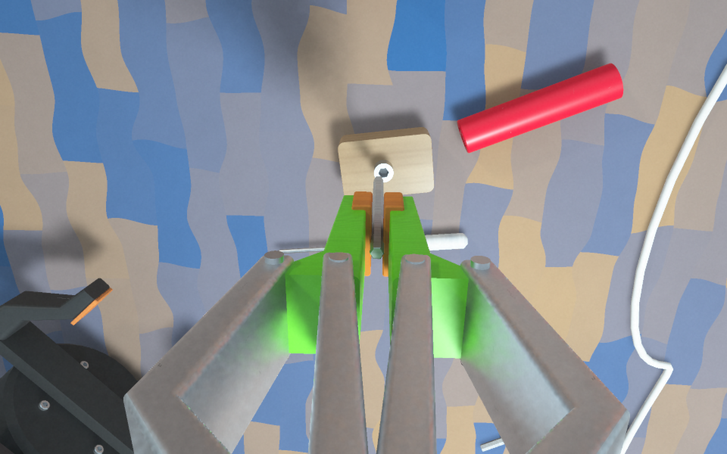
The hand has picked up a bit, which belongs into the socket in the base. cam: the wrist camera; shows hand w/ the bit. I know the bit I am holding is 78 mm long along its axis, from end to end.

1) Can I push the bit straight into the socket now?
Not yet. Roll the bit 7 degrees anticlockwise, as seen from its tail end. Shift the bit 2.3 mm to the right and 0.7 mm toward the viewer. Then slide it straight in.
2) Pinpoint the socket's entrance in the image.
(383, 172)
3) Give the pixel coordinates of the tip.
(378, 180)
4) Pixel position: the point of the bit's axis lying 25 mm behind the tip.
(378, 197)
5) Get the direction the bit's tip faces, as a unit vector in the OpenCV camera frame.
[0.03, -0.37, 0.93]
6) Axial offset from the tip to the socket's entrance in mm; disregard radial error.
8.6 mm
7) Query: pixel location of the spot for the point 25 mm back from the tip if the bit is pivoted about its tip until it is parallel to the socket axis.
(378, 199)
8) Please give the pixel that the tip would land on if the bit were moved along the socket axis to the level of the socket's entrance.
(378, 174)
